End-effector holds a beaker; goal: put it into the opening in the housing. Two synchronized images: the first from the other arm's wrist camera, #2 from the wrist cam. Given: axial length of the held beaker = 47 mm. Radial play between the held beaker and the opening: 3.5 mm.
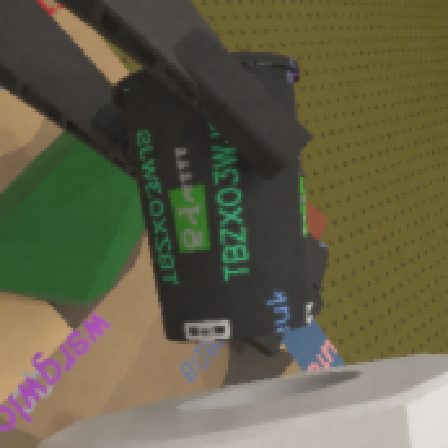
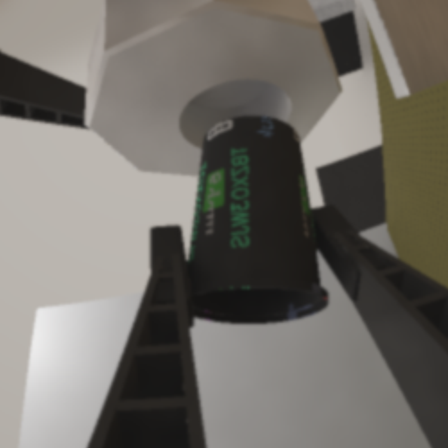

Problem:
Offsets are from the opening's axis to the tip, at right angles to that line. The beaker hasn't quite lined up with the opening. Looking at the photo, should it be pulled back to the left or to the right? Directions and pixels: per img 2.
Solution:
It should be pulled back to the left.
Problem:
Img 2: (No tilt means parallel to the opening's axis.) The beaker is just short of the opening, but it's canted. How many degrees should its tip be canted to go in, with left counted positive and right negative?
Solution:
+10°
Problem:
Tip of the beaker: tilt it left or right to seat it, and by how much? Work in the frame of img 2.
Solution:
Left by 10°
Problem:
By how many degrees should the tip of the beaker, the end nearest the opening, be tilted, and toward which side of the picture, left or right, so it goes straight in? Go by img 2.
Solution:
10° to the left
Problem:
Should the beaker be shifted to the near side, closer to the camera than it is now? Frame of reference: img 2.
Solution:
No
